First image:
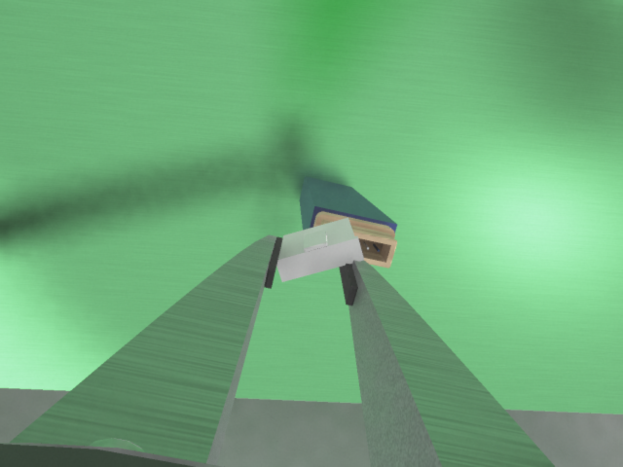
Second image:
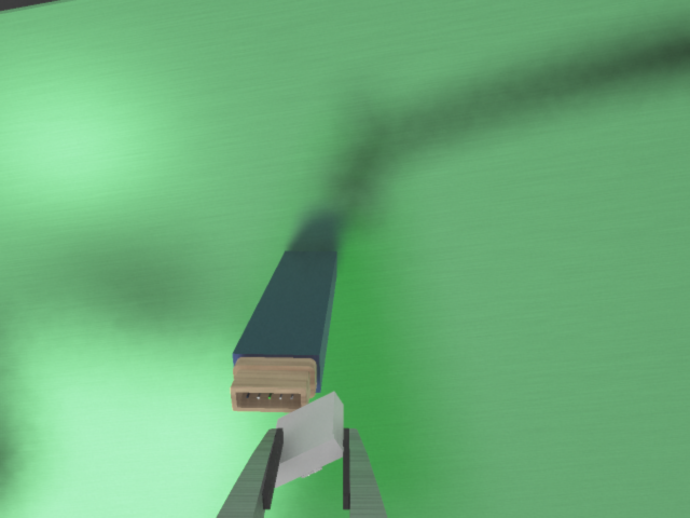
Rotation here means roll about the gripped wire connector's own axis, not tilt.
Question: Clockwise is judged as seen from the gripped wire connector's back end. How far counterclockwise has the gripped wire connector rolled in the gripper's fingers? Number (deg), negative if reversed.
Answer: +29
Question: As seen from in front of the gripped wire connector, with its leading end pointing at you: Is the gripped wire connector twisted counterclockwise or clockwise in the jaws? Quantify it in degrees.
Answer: clockwise, 29°
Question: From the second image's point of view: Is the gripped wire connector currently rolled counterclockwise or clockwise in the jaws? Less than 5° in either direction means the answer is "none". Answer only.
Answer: counterclockwise
